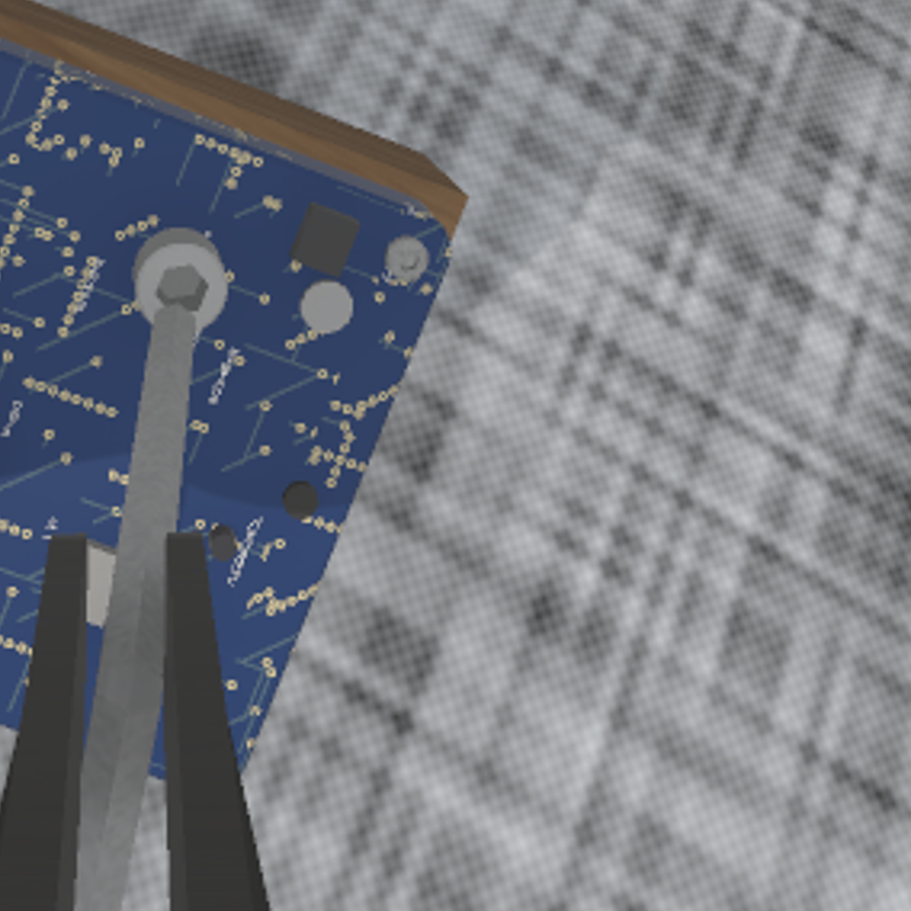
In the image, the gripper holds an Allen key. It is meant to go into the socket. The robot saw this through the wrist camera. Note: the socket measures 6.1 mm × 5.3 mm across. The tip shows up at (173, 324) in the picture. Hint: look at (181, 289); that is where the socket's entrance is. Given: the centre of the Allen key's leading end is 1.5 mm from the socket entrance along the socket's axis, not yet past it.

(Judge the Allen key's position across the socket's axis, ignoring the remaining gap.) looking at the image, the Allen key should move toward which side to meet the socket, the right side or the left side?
the right side
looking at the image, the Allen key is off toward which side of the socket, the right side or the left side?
the left side
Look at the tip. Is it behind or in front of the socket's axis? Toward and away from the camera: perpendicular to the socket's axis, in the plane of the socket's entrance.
Behind
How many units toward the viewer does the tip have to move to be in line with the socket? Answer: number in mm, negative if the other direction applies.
+3.1
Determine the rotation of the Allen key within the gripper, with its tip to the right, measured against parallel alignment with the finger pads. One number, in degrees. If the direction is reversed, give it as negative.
+4
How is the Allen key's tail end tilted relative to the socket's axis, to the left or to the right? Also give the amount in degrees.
8° left
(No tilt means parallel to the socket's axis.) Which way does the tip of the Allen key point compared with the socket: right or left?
Right
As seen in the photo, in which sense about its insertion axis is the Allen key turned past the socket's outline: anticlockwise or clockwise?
anticlockwise
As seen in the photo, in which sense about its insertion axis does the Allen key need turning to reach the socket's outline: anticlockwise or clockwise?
clockwise
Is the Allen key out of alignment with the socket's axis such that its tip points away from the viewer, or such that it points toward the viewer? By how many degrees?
6° toward
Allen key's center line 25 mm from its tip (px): (159, 434)
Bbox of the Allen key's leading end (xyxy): [151, 302, 195, 345]
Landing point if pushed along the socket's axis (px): (173, 319)
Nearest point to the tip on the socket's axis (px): (182, 293)
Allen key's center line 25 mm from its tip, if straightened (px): (189, 403)
